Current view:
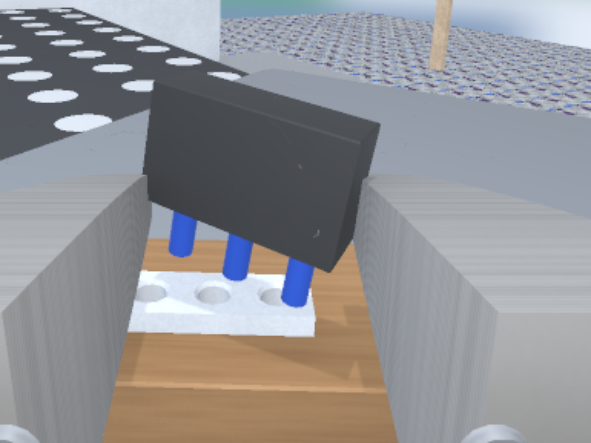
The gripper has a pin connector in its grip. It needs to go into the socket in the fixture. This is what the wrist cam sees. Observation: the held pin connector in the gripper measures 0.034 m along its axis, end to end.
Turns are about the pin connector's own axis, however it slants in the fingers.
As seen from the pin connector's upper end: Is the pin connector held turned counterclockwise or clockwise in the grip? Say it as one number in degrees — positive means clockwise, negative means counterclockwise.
26
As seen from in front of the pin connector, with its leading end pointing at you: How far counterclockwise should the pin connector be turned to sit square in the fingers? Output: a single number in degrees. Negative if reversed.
-26
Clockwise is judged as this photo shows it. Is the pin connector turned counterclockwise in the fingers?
No
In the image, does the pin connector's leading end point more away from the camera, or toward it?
Away
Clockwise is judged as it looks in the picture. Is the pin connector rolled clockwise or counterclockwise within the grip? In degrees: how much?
26° clockwise
